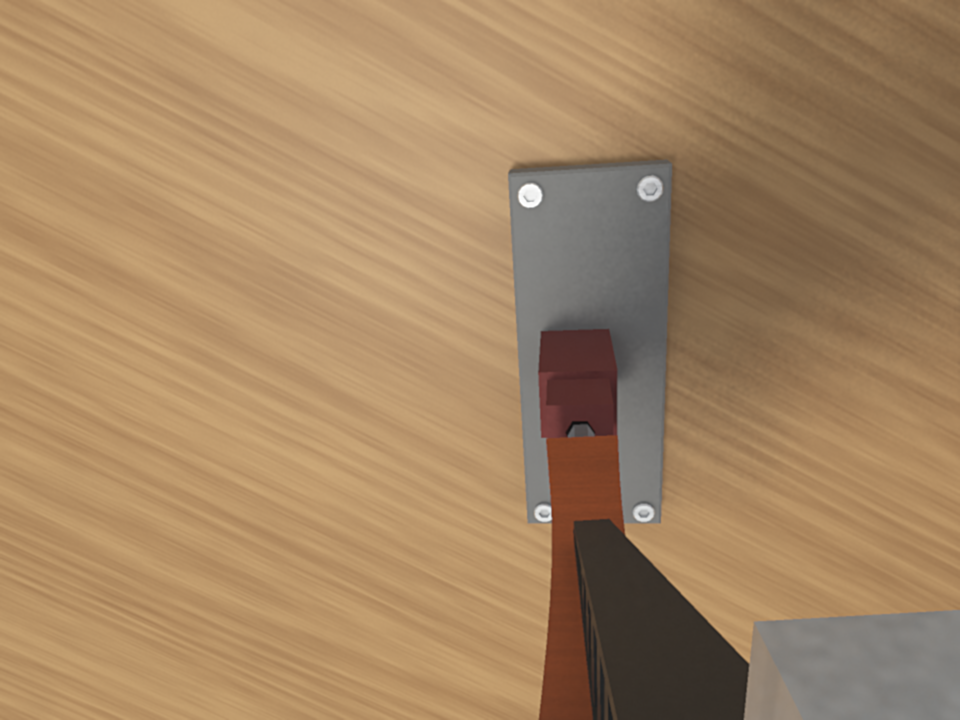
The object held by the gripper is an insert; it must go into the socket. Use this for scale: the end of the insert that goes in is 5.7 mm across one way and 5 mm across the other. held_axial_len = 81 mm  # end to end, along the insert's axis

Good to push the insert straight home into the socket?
Yes. It's lined up and straight, so slide it straight in.
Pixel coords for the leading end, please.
[581, 434]
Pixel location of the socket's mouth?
[580, 432]
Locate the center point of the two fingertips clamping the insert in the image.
[592, 567]
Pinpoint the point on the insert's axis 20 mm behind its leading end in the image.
[584, 483]
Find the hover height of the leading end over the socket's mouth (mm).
0.1
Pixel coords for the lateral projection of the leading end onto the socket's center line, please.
[580, 432]
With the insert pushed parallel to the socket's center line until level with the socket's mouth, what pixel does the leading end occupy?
[581, 433]
